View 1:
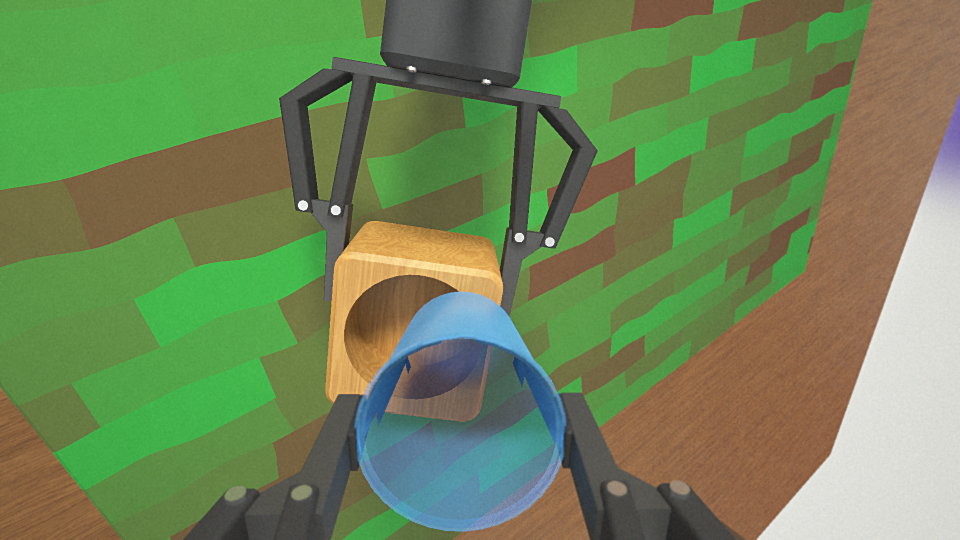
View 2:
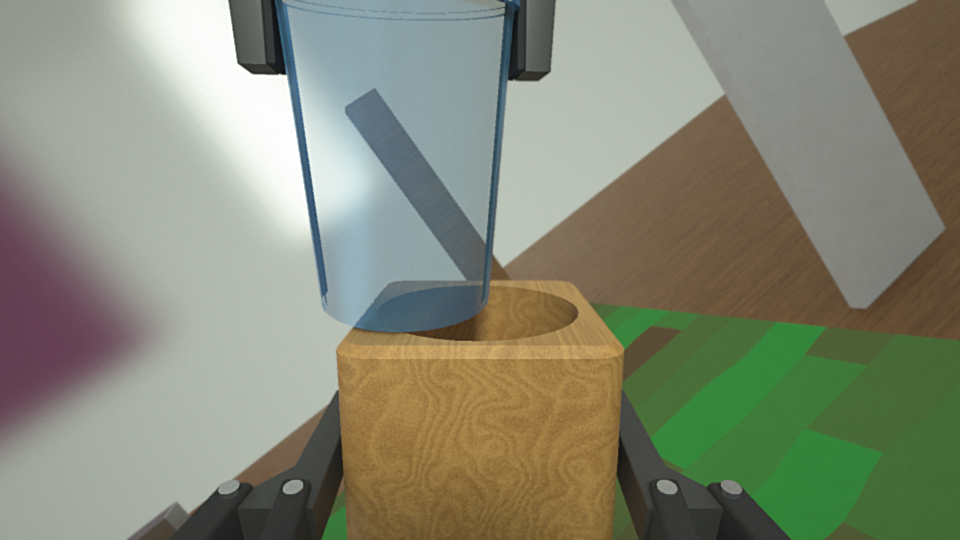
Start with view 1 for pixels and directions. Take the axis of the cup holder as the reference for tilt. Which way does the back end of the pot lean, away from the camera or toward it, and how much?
Toward the camera, 8 degrees.

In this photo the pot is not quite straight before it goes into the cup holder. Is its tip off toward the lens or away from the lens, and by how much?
Away from the lens, 8°

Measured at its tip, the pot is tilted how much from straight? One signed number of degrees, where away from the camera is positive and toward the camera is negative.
+8°

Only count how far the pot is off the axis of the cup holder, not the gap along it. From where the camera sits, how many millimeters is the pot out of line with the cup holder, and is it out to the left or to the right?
21.4 mm, to the right
